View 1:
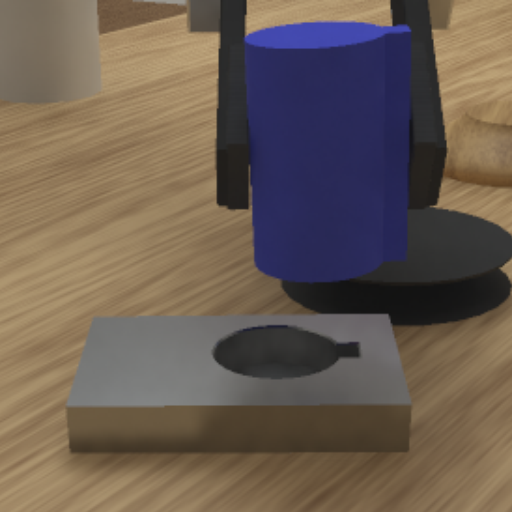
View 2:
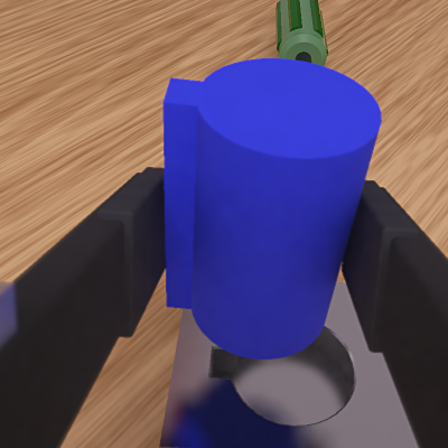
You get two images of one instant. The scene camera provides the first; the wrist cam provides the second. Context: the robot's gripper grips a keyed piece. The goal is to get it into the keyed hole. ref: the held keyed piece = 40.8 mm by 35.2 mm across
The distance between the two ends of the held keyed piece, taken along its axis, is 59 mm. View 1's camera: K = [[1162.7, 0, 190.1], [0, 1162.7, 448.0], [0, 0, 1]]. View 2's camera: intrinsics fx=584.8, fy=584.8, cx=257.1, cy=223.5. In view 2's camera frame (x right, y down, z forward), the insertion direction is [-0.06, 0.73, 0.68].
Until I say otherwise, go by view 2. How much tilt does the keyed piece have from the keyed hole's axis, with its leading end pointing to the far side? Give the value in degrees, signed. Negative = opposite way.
0

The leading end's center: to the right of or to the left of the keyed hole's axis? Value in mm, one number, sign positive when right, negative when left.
-11.4

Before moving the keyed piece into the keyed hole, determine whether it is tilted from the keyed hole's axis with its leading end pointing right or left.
left

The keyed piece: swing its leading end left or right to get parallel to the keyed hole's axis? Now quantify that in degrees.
right, 2°
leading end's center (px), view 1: (318, 258)
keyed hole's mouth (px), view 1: (276, 350)
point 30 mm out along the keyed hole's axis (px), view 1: (277, 250)
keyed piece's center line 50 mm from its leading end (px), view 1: (315, 70)
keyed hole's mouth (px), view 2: (293, 366)
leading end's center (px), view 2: (259, 301)
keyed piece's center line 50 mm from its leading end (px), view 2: (283, 140)
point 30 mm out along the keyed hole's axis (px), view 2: (304, 300)
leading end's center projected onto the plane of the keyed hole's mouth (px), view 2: (253, 362)
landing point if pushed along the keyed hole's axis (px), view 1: (316, 351)
